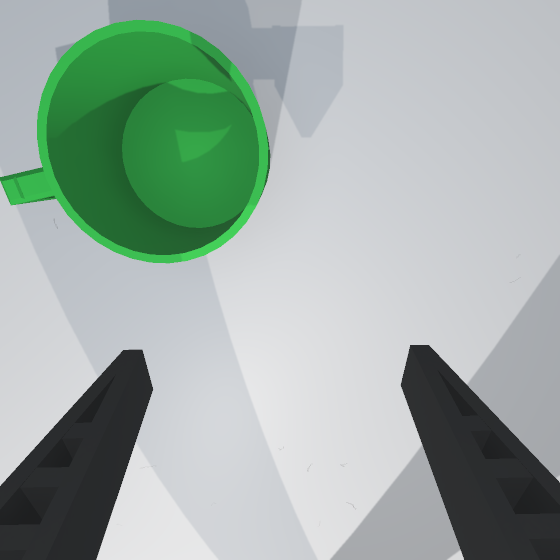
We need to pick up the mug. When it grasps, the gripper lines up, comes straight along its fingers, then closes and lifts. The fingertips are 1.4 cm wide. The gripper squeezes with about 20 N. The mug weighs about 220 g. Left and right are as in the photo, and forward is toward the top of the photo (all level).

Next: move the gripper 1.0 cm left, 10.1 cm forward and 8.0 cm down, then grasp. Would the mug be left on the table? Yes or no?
Yes

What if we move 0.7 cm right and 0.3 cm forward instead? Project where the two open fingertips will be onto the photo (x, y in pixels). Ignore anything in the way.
(172, 359) and (431, 355)

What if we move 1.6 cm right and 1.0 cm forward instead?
(208, 333) and (472, 329)

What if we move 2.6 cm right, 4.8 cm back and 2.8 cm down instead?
(255, 443) and (435, 439)

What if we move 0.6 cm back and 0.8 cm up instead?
(139, 408) and (414, 403)

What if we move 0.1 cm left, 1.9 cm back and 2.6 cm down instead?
(176, 379) and (371, 376)

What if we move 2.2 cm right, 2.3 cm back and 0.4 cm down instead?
(238, 433) and (468, 428)

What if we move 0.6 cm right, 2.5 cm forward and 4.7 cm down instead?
(200, 240) and (385, 238)

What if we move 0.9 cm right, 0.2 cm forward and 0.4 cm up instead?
(180, 371) and (447, 367)
